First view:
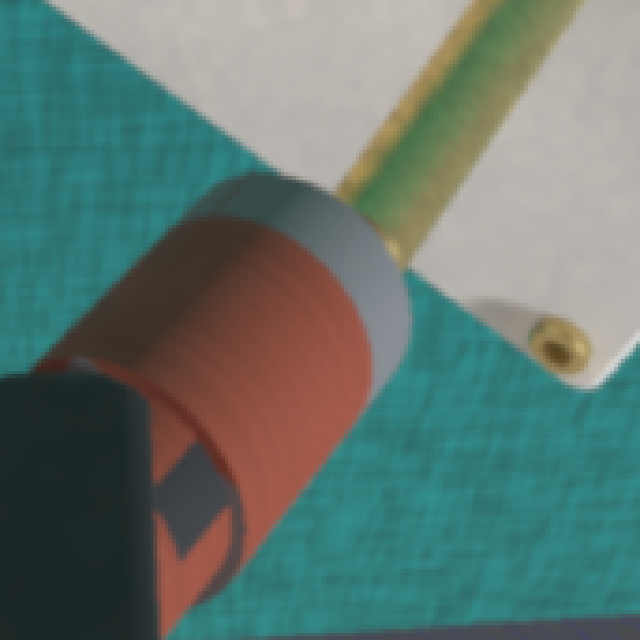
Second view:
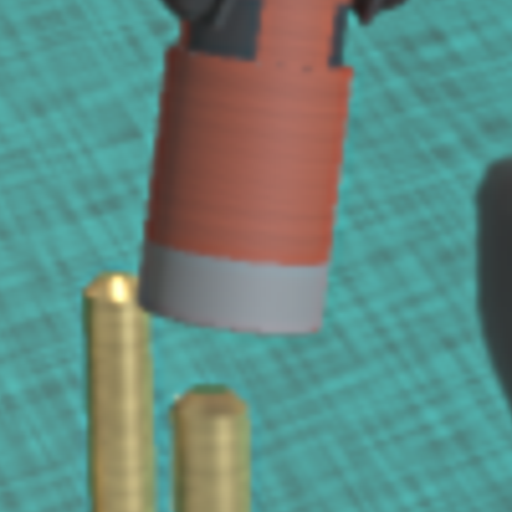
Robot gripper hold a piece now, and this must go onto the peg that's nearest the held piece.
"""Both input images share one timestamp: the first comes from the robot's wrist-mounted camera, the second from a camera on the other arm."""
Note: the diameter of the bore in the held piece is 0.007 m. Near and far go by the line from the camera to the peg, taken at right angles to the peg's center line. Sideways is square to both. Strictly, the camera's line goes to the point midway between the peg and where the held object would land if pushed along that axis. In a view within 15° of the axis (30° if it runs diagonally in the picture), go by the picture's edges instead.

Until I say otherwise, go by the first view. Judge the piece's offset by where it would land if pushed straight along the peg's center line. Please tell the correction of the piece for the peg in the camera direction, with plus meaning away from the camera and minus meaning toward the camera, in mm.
+2 mm
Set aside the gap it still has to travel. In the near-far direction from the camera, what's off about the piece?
It's too near the camera.
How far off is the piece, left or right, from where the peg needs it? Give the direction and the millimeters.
2 mm left
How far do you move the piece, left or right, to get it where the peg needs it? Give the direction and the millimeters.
2 mm right
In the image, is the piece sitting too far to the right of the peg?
No
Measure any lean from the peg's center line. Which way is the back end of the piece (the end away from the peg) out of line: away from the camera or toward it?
Toward it
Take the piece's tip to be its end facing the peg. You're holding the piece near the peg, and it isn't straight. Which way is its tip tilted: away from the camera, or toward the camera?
away
